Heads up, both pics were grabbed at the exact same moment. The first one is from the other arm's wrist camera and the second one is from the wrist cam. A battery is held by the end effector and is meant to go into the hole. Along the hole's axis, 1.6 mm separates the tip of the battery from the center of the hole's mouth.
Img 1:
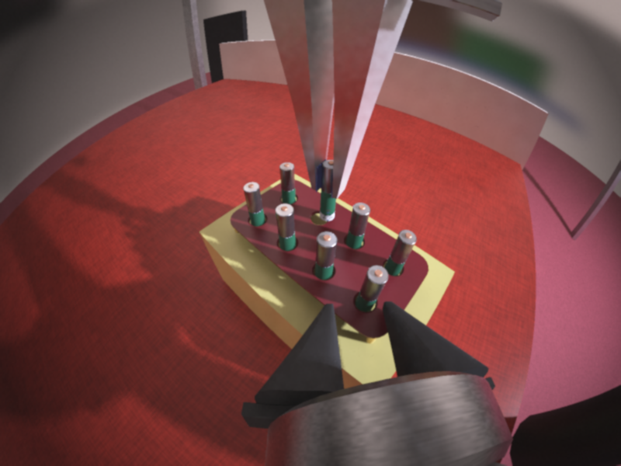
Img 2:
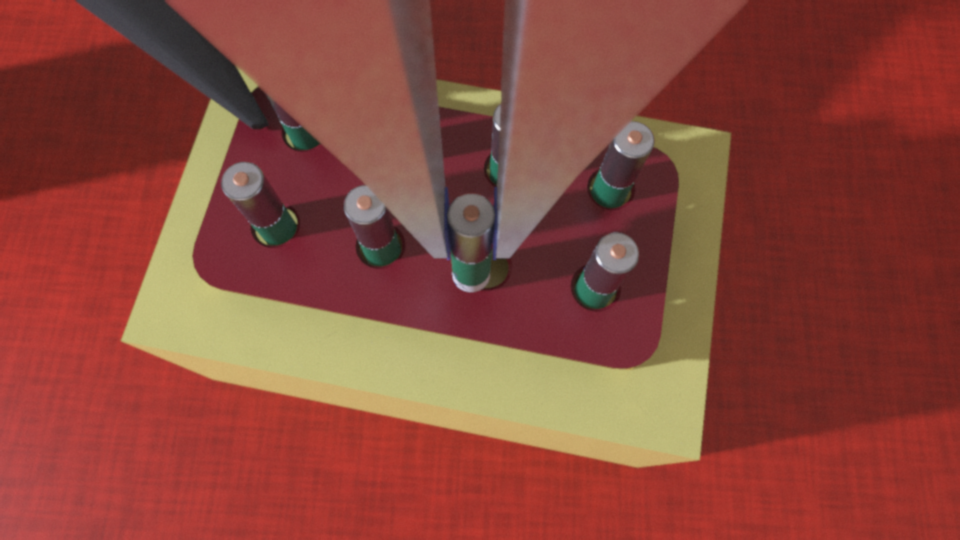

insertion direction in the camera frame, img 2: [-0.01, 0.31, 0.95]
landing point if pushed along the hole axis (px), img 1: (326, 217)
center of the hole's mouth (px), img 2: (487, 266)
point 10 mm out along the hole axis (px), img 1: (319, 207)
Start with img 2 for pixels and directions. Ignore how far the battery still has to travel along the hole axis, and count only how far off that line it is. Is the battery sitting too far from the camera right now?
No
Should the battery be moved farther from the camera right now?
Yes
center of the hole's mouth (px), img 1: (319, 217)
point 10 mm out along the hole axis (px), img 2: (488, 254)
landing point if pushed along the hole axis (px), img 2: (471, 276)
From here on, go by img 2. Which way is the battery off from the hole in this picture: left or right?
left
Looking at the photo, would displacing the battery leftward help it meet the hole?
No
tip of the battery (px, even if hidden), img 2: (471, 274)
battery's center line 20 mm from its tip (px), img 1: (328, 194)
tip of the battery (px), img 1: (326, 216)
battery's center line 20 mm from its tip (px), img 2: (471, 250)
